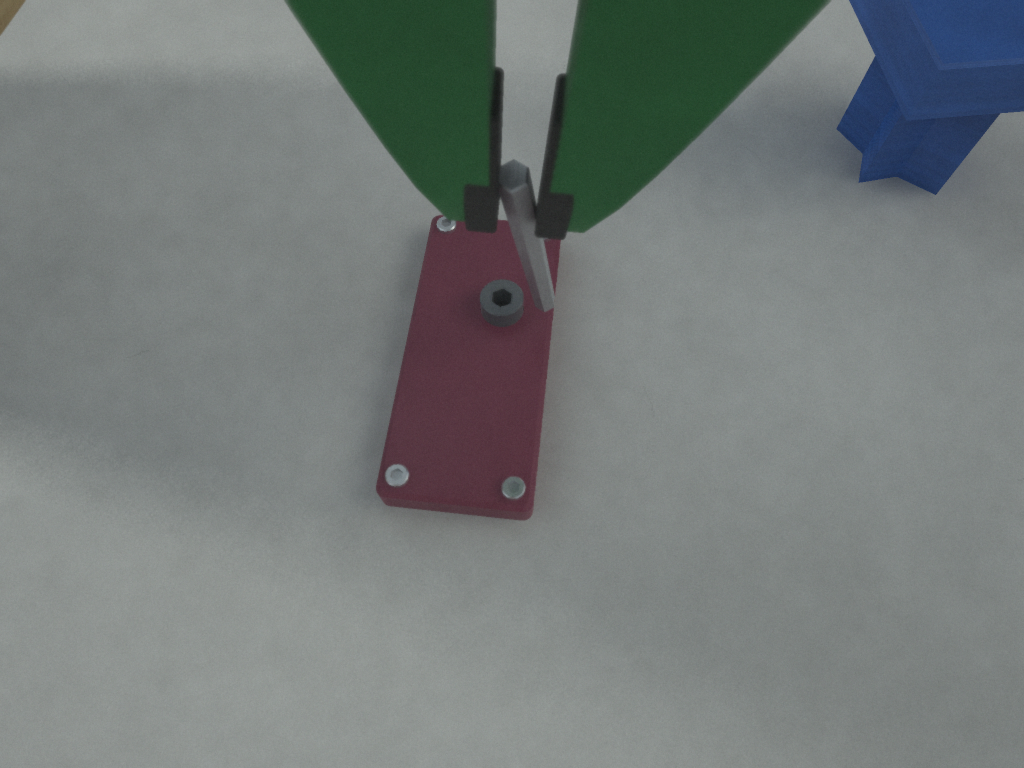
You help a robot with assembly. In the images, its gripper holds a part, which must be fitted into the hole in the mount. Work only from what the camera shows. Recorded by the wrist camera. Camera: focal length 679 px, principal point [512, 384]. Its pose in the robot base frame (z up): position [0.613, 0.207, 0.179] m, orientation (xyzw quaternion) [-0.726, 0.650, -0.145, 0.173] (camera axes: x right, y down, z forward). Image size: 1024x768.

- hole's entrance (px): [501, 296]
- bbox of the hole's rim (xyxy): [491, 288, 511, 305]
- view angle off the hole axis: 33°
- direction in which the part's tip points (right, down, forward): [0.12, 0.15, 0.98]
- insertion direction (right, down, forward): [0.01, 0.44, 0.90]
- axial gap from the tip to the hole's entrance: 6.9 mm
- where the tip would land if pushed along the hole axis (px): [544, 315]
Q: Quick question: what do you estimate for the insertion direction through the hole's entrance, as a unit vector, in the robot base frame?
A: [0.00, 0.00, -1.00]
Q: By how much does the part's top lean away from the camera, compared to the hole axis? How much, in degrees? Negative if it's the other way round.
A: -17
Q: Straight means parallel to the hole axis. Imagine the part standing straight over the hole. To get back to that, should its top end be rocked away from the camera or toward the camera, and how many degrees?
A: Away from the camera, 17 degrees.
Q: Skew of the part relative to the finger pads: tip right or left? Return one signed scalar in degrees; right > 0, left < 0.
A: 8
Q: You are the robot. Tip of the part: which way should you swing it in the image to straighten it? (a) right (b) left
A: b
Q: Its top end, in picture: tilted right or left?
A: left
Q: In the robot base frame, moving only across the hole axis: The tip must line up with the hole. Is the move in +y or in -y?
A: +y
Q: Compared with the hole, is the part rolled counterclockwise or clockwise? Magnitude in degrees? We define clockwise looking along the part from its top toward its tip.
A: counterclockwise, 2°
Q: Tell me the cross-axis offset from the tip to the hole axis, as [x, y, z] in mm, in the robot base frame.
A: [5.0, 12.7, 0.0]
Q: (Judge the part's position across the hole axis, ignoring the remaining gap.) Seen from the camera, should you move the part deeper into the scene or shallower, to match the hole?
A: Deeper
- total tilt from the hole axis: 18°
